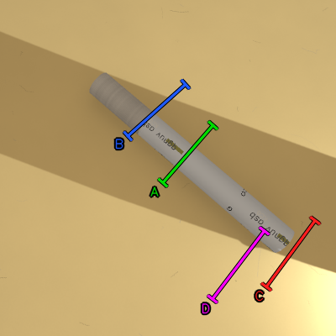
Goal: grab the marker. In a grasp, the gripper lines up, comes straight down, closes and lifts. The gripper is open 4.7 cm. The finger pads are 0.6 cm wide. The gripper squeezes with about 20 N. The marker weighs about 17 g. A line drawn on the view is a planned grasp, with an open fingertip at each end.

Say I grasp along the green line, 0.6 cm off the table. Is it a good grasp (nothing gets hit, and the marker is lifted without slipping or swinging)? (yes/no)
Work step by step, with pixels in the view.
Open fingertips: (162, 182) and (212, 125)
Way in: clear.
The fingers overlap it by 1.0 cm from their tips.
Width at the pads: 1.5 cm
Once gripped, the pads press on it head-on.
Weight: about 17 g
Center of mass: (184, 156), 0.0 cm horizontally from the middle of where it's gripped
The pads can hold that.
Answer: yes
